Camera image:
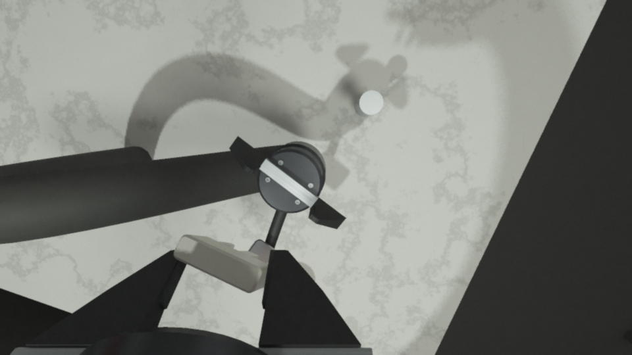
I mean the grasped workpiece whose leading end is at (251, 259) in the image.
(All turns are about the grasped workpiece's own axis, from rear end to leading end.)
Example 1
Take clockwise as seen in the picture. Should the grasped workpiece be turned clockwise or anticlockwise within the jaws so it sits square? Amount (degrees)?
anticlockwise, 22 degrees
